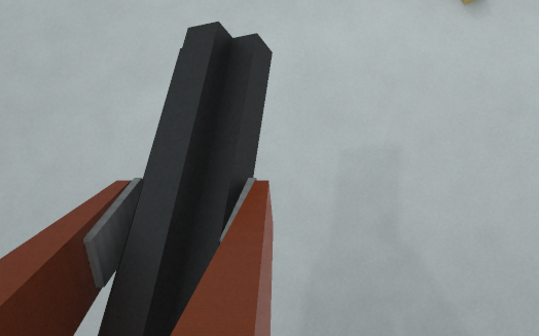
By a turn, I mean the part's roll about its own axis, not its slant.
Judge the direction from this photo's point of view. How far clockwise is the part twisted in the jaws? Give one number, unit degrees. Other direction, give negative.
-15.6
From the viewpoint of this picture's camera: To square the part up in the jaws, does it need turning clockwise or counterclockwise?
Clockwise
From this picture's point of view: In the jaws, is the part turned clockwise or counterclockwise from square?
Counterclockwise
